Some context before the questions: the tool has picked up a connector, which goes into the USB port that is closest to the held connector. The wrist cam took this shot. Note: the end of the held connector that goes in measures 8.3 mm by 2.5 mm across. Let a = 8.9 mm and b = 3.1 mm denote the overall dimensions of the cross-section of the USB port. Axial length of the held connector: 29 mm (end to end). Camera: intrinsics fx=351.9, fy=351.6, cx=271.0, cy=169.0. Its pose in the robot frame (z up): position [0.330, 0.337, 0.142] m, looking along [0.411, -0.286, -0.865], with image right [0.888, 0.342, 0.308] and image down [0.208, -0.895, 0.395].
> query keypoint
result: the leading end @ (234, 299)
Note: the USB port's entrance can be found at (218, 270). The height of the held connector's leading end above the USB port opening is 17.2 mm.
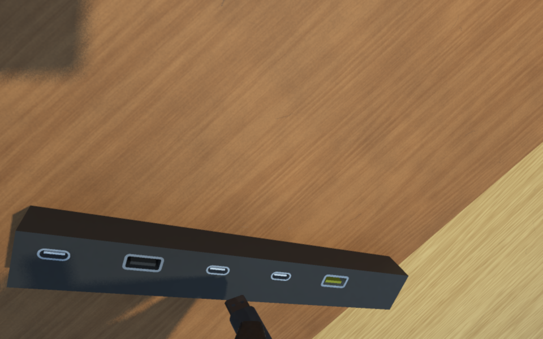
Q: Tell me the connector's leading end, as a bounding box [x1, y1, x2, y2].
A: [224, 294, 243, 304]

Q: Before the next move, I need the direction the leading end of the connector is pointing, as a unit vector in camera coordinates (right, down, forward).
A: [-0.48, -0.48, 0.73]

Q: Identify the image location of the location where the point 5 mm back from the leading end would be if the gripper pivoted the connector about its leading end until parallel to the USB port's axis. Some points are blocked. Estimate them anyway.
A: (237, 308)

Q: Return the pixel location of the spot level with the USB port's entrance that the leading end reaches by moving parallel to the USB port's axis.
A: (225, 270)

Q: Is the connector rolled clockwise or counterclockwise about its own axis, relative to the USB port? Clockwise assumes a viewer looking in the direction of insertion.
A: counterclockwise

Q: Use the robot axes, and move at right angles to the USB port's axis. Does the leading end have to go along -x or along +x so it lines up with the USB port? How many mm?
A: -x, 3.5 mm

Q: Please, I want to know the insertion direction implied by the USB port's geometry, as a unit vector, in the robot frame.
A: [0.00, 0.00, -1.00]

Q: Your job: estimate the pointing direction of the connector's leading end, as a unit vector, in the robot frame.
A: [-0.22, 0.06, -0.97]

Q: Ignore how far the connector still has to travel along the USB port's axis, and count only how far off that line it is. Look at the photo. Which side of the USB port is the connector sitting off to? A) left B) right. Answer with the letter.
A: B

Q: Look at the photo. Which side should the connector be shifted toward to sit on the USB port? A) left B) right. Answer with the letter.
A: A

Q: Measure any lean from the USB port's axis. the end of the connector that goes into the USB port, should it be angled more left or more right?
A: right

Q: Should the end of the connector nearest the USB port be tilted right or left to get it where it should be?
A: right

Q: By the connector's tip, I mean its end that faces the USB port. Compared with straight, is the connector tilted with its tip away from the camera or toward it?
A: It's tilted with its tip toward the camera.

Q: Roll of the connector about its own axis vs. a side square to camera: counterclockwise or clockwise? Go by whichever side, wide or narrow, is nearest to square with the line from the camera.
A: clockwise

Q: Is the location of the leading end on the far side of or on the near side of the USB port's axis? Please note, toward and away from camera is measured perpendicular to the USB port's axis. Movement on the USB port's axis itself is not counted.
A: far side
